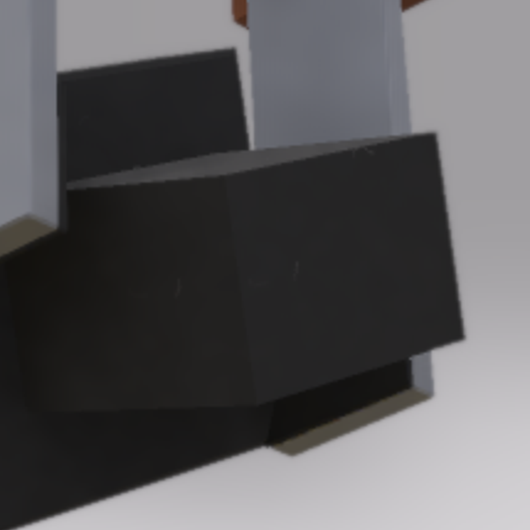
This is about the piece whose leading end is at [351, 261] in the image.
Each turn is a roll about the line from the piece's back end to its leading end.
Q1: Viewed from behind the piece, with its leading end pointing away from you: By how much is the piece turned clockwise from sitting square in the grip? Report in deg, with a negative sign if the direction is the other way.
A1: 28
